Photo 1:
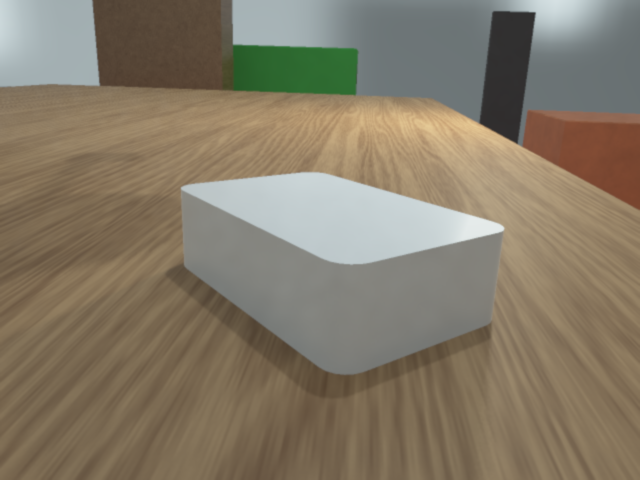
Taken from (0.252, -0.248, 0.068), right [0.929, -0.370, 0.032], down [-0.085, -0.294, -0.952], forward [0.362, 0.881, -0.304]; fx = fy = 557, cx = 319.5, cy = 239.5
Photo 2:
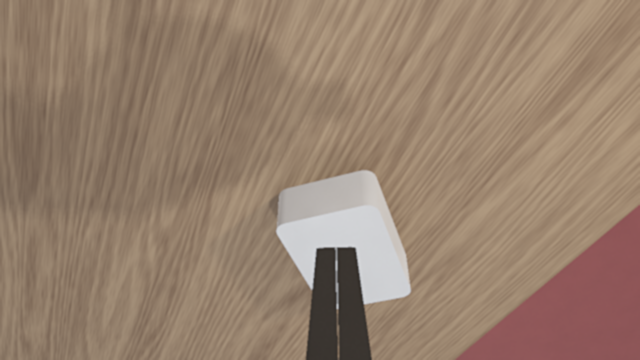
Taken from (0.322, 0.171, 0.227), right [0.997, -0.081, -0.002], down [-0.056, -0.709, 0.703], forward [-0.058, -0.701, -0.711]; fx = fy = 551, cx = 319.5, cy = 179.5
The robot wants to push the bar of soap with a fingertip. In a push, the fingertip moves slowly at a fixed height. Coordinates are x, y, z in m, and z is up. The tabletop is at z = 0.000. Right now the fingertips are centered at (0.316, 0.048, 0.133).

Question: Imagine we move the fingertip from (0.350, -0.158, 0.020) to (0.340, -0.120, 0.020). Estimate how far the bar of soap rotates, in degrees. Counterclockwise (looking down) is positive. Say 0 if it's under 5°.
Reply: 9
